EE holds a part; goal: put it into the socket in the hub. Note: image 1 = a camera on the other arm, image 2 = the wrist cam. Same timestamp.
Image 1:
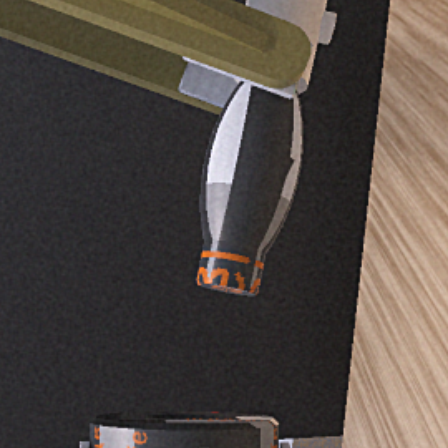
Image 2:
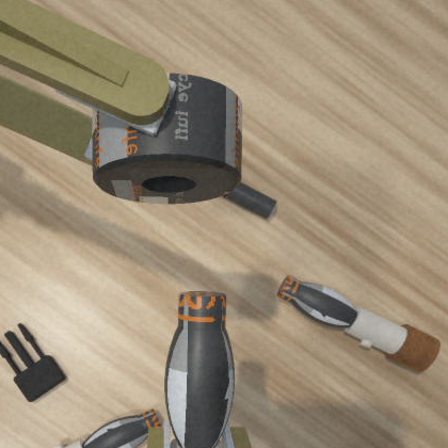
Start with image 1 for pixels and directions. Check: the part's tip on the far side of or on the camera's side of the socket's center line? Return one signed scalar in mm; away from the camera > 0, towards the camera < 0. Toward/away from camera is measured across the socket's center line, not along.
9.2
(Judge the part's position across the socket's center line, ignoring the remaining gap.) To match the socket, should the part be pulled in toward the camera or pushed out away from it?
Pulled in
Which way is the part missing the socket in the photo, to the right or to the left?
It's missing it to the right.
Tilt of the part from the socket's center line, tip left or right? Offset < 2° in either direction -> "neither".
left
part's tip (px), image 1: [226, 289]
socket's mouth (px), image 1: [181, 416]
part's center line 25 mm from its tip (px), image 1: [253, 160]
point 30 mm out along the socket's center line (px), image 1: [182, 248]
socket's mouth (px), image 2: [169, 184]
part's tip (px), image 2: [202, 293]
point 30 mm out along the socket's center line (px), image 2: [168, 318]
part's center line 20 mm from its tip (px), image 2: [199, 371]
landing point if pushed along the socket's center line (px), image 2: [203, 196]
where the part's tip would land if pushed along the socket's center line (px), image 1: [225, 413]
